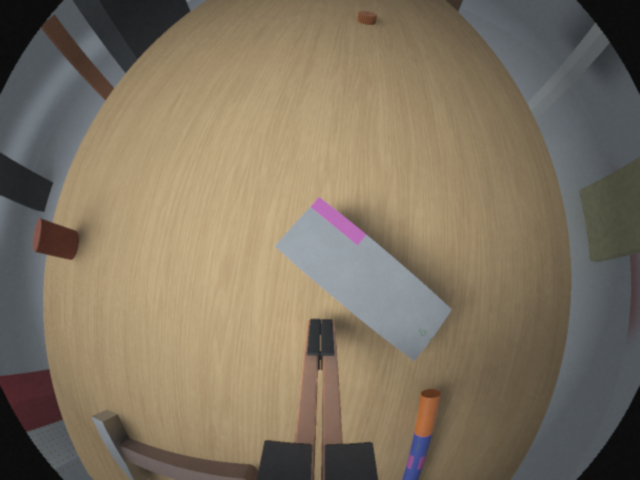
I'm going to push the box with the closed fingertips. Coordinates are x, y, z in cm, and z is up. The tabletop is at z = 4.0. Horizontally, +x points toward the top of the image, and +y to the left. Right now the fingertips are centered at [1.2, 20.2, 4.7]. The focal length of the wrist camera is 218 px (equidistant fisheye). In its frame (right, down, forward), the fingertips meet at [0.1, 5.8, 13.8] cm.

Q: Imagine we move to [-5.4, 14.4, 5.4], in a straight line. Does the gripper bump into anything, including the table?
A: No
